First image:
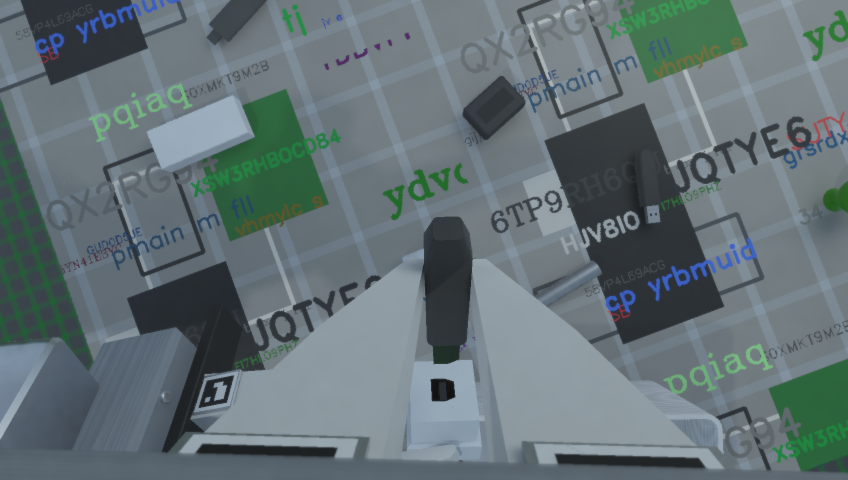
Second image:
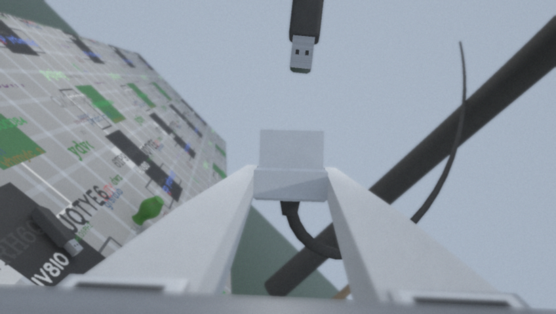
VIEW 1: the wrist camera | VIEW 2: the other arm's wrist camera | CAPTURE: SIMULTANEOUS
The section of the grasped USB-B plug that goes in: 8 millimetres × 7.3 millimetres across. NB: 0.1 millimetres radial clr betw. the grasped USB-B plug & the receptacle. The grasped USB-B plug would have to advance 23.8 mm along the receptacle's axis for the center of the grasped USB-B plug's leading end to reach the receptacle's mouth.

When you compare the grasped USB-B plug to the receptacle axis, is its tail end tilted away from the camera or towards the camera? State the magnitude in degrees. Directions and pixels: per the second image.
1 degree towards
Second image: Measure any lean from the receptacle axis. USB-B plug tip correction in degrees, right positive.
5
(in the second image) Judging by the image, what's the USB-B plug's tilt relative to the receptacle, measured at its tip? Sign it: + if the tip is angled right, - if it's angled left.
-5°
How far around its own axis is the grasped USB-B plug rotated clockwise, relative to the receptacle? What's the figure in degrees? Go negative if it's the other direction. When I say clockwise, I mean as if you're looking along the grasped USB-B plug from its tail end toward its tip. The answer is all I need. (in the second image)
+1
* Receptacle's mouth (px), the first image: (442, 389)
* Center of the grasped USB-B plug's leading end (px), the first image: (445, 351)
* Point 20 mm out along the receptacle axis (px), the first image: (444, 352)
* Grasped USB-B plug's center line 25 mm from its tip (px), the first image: (446, 299)
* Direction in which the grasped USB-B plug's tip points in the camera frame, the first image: [0.02, 0.68, 0.73]
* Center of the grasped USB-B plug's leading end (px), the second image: (300, 70)
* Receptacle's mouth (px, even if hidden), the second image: (291, 133)
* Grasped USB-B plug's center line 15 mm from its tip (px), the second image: (304, 31)
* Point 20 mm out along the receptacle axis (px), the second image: (293, 80)
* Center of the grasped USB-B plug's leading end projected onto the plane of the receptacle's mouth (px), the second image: (298, 134)
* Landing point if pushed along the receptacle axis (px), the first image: (443, 396)
